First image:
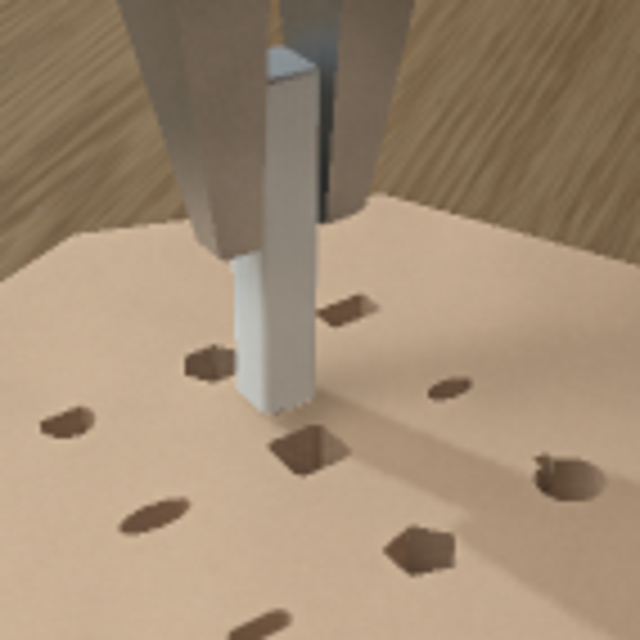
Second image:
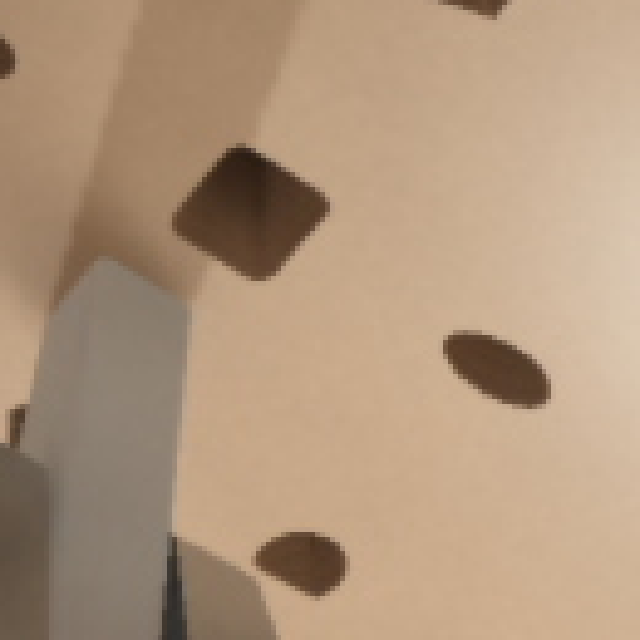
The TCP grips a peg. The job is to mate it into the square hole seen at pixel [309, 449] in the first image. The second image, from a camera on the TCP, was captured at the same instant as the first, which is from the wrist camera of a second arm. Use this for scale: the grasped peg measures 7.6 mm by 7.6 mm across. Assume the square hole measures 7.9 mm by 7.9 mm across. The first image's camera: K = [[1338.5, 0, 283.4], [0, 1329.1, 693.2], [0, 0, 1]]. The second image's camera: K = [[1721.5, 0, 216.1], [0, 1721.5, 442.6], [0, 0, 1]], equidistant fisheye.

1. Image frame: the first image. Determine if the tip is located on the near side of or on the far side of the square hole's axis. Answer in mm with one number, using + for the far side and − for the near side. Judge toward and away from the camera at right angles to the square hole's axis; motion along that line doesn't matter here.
10.9

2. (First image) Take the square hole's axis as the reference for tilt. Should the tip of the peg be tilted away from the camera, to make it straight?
Yes

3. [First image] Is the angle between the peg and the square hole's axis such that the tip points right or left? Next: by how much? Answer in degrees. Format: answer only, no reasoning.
2.3° left

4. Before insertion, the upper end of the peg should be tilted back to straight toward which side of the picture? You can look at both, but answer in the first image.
Left

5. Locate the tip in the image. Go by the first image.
[276, 395]

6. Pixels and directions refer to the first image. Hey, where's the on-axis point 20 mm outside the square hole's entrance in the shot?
[303, 299]

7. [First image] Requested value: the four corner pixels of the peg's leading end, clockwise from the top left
[239, 390], [284, 374], [313, 399], [267, 416]

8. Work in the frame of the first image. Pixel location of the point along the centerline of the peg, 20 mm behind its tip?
[274, 244]

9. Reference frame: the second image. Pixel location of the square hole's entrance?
[250, 215]

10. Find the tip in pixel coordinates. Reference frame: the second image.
[118, 317]

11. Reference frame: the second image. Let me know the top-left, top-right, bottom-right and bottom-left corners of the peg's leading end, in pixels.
[103, 257], [188, 309], [132, 376], [48, 326]

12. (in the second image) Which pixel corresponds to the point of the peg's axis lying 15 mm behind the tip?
[96, 458]

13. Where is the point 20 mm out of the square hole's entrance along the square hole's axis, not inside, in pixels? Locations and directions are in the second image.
[255, 409]

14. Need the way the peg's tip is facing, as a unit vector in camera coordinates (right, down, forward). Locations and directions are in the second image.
[0.04, -0.61, 0.79]

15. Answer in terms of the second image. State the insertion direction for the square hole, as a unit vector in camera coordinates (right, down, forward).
[0.00, -0.63, 0.78]

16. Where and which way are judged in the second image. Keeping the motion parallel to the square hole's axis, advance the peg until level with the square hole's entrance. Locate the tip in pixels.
[118, 315]

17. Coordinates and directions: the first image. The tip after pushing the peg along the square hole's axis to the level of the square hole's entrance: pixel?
[276, 397]
